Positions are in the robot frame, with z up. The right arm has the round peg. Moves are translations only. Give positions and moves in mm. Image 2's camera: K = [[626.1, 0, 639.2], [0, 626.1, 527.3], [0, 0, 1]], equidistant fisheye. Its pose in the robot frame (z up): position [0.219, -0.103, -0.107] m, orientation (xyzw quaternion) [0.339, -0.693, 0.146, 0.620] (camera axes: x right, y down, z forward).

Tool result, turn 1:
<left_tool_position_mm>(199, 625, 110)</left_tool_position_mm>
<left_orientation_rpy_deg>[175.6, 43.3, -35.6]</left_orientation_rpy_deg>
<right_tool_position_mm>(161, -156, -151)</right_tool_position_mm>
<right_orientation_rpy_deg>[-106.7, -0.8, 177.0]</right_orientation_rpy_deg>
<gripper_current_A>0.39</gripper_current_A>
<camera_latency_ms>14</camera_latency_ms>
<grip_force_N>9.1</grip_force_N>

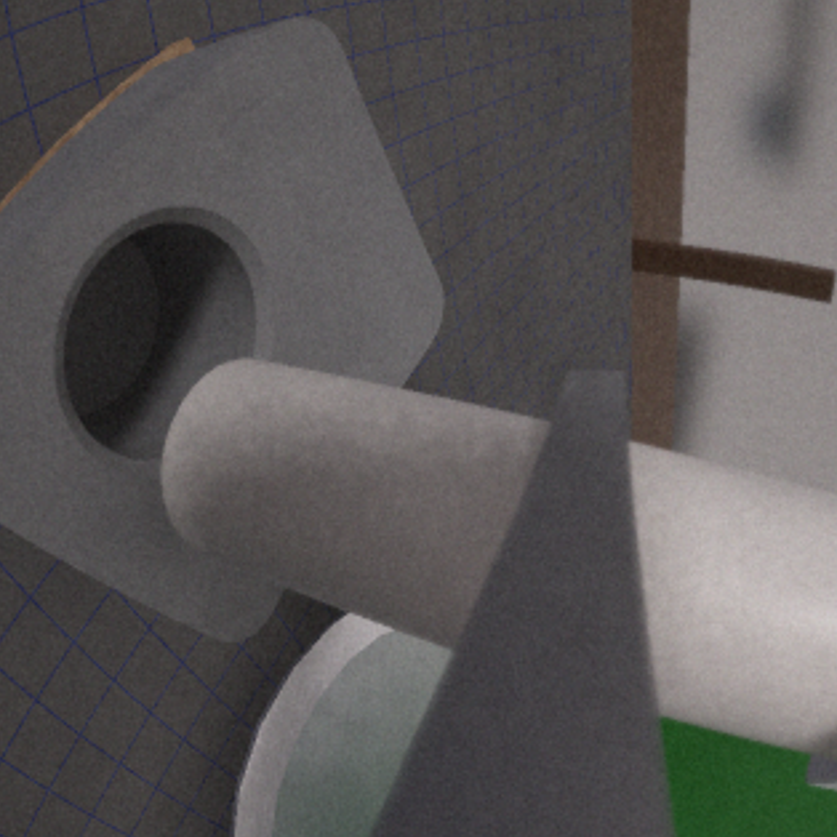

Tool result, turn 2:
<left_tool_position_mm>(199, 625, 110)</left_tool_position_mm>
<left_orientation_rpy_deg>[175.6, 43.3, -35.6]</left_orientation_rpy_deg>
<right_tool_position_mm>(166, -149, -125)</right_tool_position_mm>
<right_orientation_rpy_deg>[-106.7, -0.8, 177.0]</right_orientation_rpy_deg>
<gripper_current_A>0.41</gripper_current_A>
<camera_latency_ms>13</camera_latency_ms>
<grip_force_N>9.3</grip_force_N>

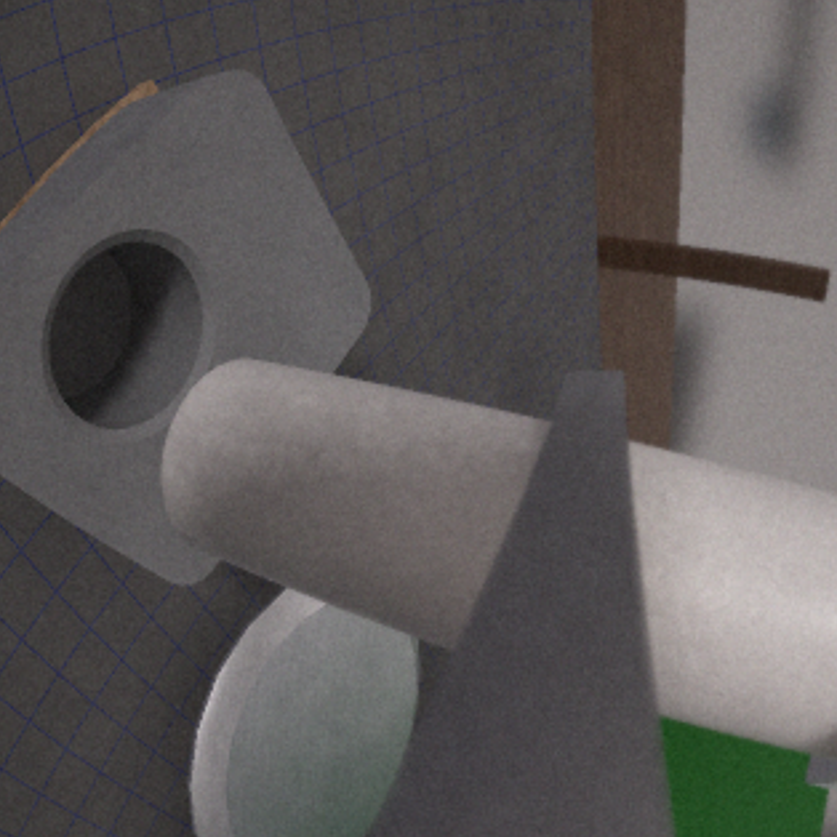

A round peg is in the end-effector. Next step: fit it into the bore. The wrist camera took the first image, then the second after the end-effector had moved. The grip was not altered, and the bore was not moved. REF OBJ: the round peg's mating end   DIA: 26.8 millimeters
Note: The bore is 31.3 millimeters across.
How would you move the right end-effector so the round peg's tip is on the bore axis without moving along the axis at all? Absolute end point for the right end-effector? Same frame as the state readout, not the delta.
(177, -156, -124)
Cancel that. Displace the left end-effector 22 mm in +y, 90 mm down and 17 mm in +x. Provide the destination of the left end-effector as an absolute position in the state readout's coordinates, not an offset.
(216, 647, 20)
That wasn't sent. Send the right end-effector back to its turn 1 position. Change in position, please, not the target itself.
(-5, -7, -26)
